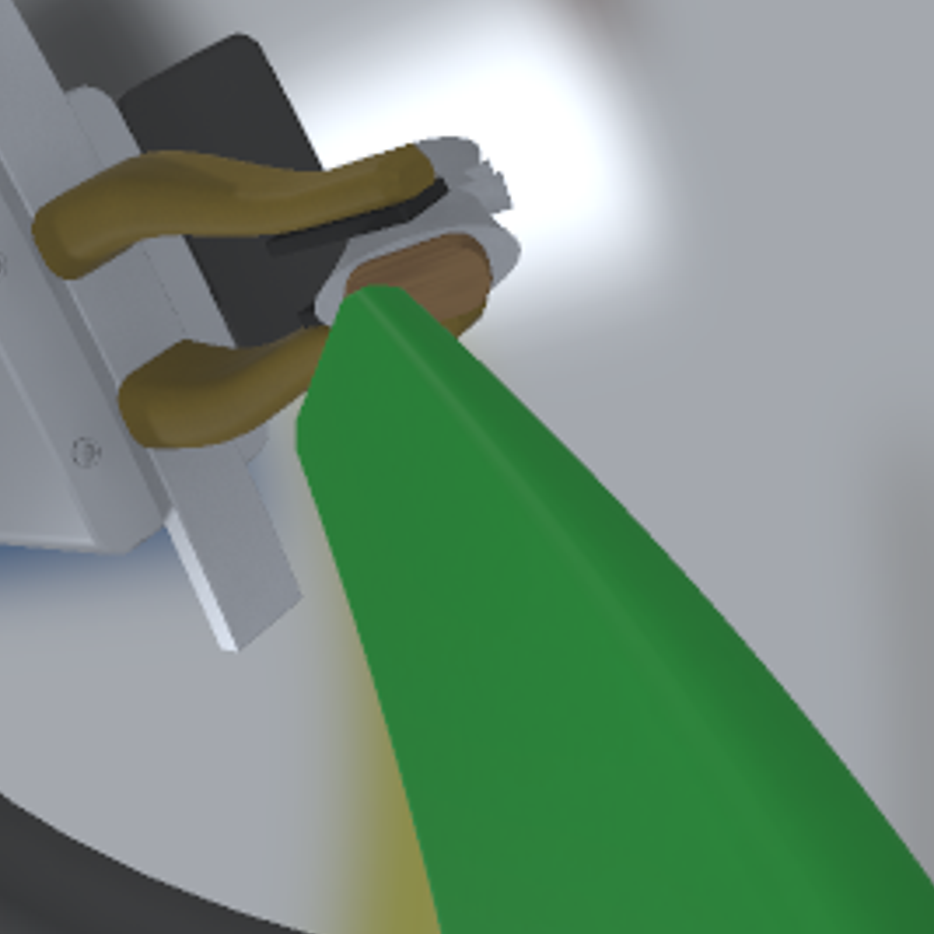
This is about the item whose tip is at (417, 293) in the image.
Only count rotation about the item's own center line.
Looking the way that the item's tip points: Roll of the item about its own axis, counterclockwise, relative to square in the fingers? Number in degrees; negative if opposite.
+4

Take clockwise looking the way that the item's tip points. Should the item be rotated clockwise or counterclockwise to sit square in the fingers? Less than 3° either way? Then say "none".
Clockwise

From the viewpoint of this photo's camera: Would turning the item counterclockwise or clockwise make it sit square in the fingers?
Counterclockwise
